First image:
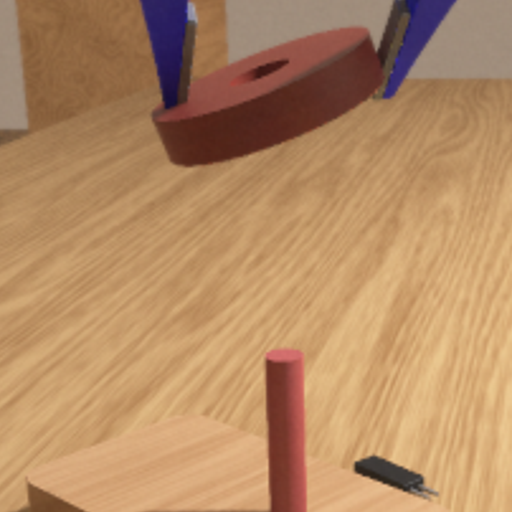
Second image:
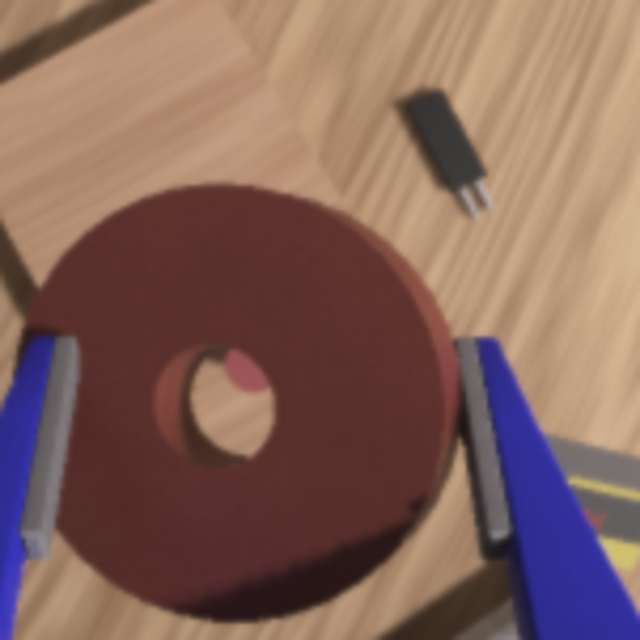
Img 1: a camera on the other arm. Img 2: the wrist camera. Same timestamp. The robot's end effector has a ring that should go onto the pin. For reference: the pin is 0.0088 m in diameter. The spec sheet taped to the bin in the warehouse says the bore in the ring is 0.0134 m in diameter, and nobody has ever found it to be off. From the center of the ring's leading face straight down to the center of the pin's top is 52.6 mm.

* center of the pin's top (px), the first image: [284, 355]
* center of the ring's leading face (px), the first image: [276, 117]
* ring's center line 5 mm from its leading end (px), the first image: [267, 95]
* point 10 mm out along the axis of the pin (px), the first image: [282, 312]
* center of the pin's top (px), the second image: [253, 366]
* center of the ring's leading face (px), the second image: [247, 398]
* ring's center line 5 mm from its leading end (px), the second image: [230, 402]
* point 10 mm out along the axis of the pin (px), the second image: [252, 370]
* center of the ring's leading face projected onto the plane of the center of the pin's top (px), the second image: [252, 366]
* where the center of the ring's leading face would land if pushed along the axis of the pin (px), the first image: [283, 355]
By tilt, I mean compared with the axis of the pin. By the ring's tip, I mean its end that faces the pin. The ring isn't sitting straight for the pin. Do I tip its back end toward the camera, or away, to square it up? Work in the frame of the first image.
Away
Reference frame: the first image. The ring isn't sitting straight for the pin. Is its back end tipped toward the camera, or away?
Toward
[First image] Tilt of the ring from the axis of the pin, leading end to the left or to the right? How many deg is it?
right, 19.4°
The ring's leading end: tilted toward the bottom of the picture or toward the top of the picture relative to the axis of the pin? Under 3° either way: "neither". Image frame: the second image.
neither
